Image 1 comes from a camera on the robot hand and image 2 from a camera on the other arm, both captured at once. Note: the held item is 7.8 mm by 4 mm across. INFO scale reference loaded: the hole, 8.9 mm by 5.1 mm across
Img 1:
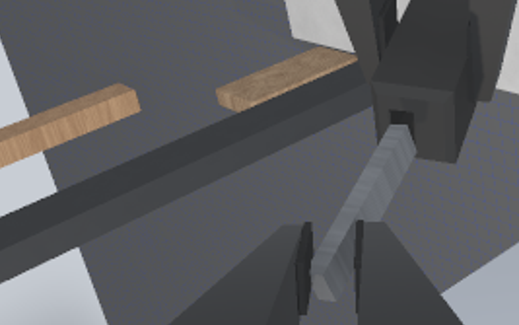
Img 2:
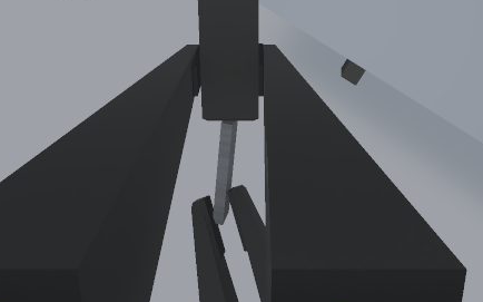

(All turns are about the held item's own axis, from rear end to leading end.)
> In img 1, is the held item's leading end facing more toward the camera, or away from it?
away
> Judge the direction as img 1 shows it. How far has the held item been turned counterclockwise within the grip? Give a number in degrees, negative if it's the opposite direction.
17
